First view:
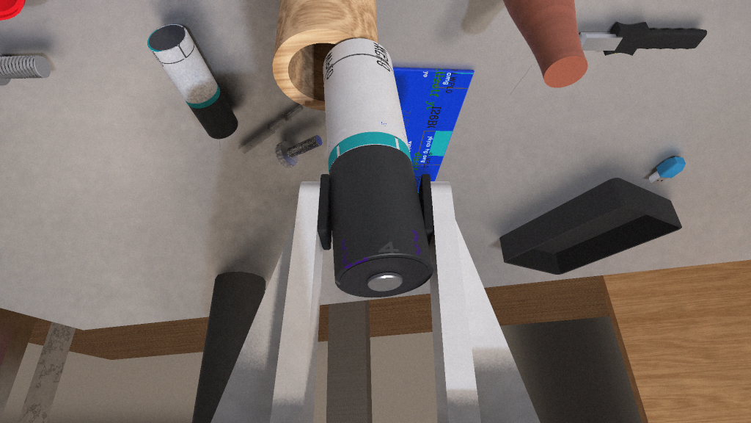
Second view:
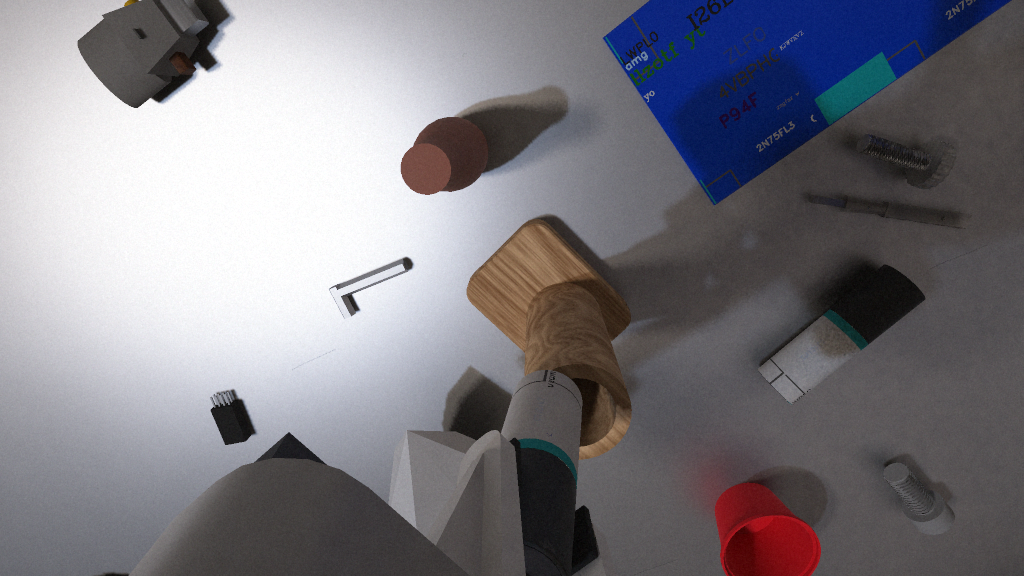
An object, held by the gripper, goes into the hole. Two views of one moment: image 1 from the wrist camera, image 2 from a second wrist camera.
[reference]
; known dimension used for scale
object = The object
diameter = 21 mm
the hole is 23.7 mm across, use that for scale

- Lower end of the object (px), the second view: (547, 401)
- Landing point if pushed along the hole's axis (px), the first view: (357, 64)
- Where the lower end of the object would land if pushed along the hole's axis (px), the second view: (547, 398)
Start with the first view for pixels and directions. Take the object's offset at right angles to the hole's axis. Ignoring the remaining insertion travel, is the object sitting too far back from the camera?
No.
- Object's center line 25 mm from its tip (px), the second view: (538, 447)
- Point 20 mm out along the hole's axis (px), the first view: (324, 123)
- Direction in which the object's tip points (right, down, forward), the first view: [-0.11, -0.82, 0.56]
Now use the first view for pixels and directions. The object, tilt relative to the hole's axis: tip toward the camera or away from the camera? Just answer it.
Away
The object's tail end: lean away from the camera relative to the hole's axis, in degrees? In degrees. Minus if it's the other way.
-5
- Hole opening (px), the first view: (326, 74)
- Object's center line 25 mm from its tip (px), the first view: (365, 127)
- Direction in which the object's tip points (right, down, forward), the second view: [0.15, -0.30, 0.94]
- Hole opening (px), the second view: (577, 413)
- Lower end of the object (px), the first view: (357, 68)
